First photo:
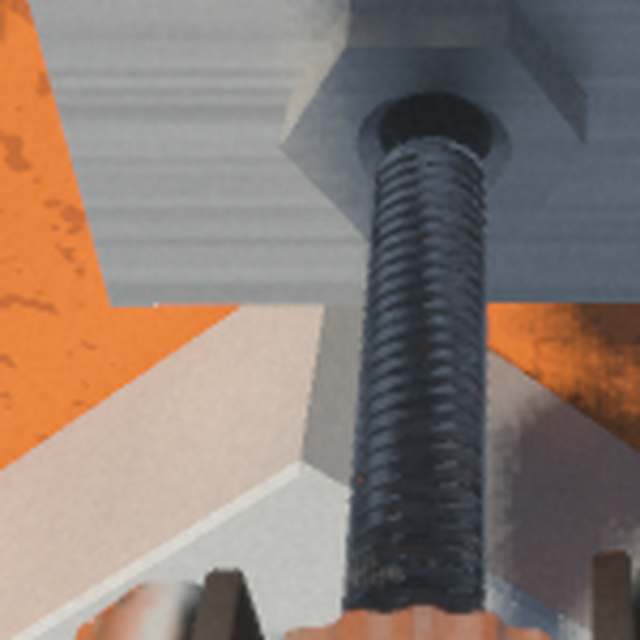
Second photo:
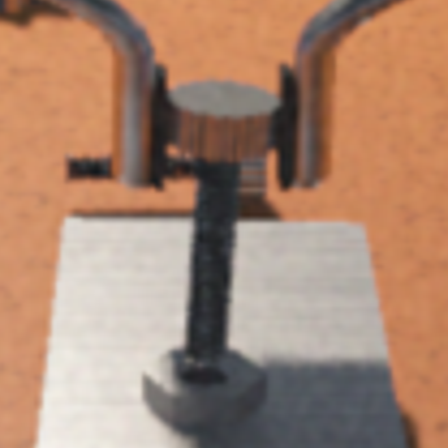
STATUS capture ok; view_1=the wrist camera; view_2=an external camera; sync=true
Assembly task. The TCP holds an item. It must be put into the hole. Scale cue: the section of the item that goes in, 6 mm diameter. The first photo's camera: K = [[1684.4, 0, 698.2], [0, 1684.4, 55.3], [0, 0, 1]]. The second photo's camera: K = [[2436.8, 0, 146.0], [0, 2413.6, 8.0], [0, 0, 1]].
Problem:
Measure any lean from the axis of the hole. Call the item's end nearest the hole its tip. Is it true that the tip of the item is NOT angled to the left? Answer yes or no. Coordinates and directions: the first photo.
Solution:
no
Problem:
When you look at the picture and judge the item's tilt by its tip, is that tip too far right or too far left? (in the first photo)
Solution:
The tip is too far left.
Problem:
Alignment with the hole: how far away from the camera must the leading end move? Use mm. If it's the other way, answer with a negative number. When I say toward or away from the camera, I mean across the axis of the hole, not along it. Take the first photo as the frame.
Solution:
0.0
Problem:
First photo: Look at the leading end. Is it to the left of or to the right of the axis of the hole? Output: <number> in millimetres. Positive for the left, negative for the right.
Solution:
0.0
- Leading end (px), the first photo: (431, 175)
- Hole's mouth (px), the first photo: (434, 148)
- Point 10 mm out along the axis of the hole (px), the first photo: (419, 287)
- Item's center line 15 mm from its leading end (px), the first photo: (422, 402)
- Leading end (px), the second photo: (204, 356)
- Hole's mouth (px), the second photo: (204, 371)
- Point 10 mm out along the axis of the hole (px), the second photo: (206, 301)
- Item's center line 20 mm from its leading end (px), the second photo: (215, 214)
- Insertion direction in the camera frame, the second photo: [-0.01, 0.95, 0.30]
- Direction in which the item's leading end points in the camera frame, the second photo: [-0.06, 0.95, 0.30]
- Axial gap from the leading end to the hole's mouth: 2.1 mm
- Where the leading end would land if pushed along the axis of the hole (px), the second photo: (204, 371)
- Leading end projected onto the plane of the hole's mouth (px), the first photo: (434, 148)
